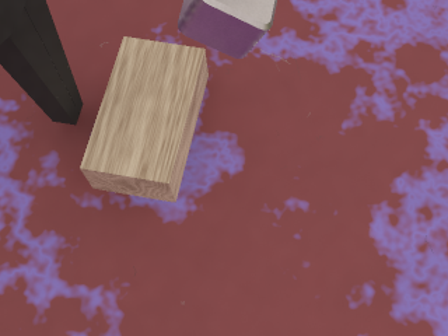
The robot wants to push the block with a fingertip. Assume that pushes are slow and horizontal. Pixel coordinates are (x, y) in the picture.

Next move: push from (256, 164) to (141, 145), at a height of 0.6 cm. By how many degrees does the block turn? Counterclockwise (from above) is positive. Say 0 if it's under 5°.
-18
